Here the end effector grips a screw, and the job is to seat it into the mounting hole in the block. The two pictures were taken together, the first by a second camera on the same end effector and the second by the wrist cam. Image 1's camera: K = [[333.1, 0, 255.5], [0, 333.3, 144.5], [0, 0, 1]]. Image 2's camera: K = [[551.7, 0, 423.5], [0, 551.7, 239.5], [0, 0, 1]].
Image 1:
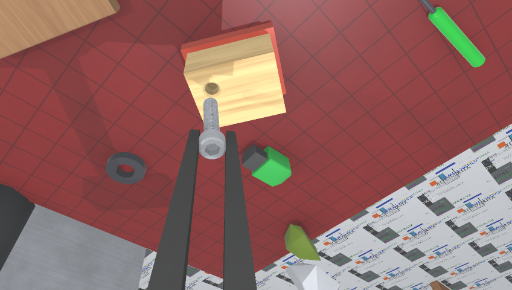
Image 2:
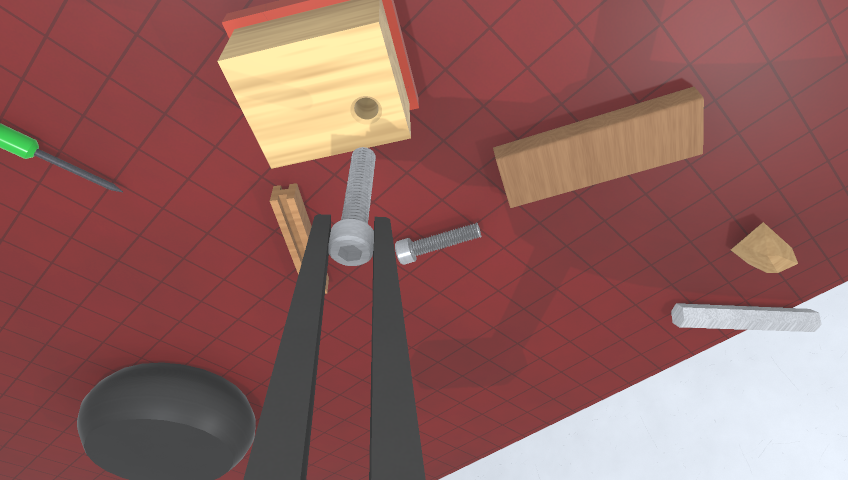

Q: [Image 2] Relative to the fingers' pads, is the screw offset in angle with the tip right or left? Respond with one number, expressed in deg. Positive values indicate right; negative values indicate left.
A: +3.5
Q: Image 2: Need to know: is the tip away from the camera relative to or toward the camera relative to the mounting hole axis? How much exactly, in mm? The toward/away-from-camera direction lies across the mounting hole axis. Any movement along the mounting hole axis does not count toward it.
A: 4.5 mm away
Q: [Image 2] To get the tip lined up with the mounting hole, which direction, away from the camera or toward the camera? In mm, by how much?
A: 4.5 mm toward
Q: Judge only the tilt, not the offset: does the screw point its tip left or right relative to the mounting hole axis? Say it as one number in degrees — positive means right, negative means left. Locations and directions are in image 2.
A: +2.8
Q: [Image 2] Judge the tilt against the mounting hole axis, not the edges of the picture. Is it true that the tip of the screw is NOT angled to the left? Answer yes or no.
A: yes
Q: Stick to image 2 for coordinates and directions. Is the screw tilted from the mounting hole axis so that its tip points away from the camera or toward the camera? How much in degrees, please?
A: 4.8° toward
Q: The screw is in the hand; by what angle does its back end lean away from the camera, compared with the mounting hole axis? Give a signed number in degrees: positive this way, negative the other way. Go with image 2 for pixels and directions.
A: +4.8
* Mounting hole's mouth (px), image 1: (211, 89)
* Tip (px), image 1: (210, 103)
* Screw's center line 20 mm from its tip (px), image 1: (211, 122)
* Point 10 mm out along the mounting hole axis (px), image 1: (211, 98)
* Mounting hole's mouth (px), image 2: (366, 110)
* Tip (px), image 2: (363, 156)
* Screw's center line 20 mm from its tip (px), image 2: (358, 197)
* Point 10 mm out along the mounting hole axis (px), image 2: (365, 125)
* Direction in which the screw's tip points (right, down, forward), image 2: [0.01, -0.73, 0.68]
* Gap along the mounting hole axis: 21.8 mm
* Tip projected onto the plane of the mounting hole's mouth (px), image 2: (366, 121)
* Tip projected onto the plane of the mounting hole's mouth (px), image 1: (211, 83)
